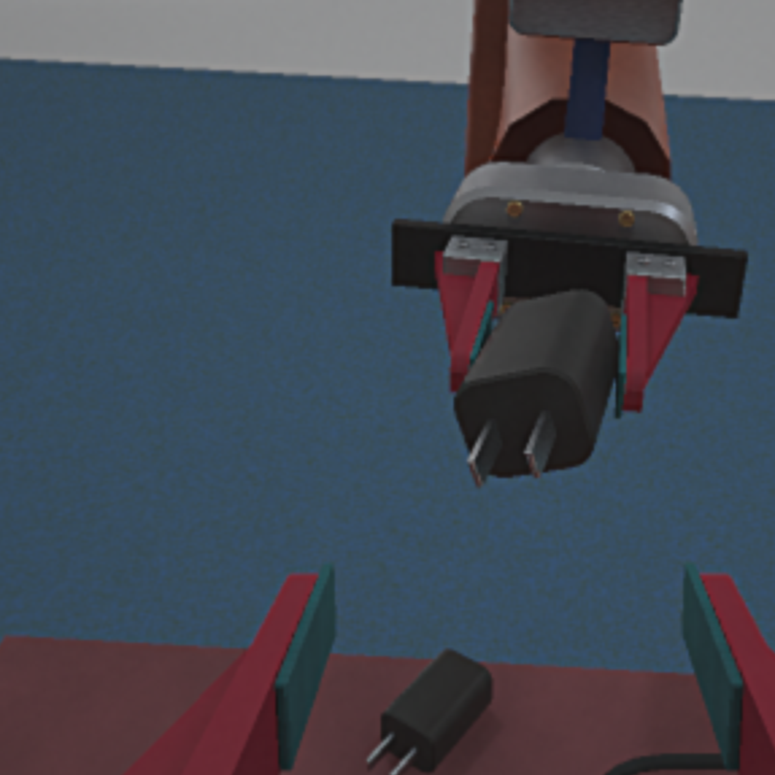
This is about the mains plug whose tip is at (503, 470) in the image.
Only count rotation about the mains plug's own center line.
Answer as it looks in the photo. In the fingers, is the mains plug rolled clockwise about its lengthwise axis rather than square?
No

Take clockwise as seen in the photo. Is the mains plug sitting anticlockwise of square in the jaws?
Yes

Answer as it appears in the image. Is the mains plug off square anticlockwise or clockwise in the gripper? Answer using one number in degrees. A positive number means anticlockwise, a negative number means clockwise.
21.3

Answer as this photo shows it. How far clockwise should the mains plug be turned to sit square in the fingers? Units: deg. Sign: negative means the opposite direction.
21.3

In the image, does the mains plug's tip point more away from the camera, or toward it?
Toward
